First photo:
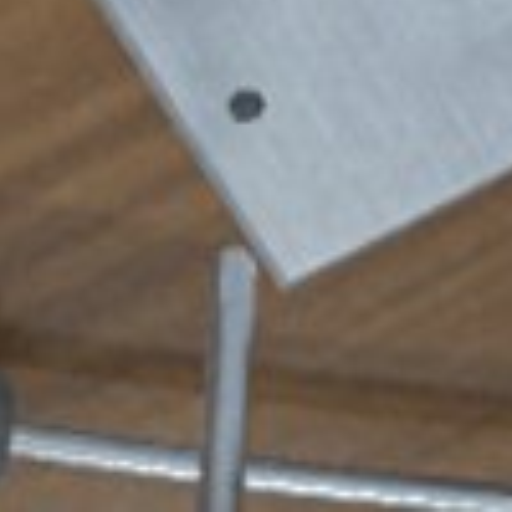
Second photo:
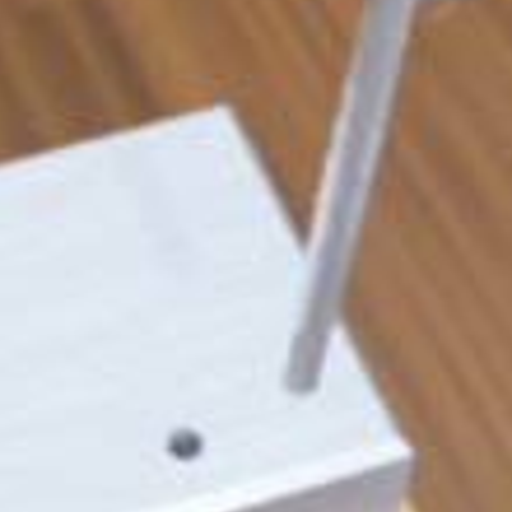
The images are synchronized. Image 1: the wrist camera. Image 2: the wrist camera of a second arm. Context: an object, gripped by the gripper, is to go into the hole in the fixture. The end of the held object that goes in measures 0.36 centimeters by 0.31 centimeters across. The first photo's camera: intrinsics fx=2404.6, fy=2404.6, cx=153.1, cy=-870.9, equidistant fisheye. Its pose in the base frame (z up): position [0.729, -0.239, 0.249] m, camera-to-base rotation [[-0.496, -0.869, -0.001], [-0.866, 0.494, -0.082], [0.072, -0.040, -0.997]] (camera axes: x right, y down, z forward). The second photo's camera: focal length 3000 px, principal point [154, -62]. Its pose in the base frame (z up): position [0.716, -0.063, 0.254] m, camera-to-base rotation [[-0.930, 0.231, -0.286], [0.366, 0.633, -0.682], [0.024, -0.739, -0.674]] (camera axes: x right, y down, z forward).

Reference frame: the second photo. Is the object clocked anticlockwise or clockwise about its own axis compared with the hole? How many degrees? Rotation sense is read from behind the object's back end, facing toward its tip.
Hard to tell from this view: somewhere between 11° clockwise and 20° anticlockwise. A closer look or another angle would help.
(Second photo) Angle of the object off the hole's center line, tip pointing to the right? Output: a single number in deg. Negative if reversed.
-2
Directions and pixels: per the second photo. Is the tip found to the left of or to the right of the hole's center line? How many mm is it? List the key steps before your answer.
Tip at [299, 381], hole at [184, 444]
Gap along the axis ≈ 14.6 mm
Pushed straight in, it lands at [284, 474]
Its miss has a component of 103.5 px to the right
Scale that way ≈ 11.0 px/mm
Offset = 103.5 / 11.0 = 9.4 mm
=> Right, 9.4 mm
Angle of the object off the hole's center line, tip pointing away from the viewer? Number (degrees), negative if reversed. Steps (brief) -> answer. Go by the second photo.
If it were straight, the object would be seen about 35° from end-on
It's seen about 32° from end-on
Its back end leans 35 - 32 = 3° toward the viewer, so its tip points away from the viewer
=> 3
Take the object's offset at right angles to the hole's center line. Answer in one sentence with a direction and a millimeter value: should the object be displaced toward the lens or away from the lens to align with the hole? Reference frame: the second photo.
It should be displaced 1.7 mm away from the lens.
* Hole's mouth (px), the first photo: [246, 105]
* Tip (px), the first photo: [234, 262]
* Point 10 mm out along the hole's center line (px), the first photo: [251, 148]
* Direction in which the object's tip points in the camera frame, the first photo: [0.06, -0.04, 1.00]
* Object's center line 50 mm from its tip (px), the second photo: [382, 32]
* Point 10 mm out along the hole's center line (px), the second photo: [191, 381]
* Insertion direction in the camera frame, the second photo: [-0.05, 0.69, 0.73]
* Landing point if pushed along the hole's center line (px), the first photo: [229, 194]
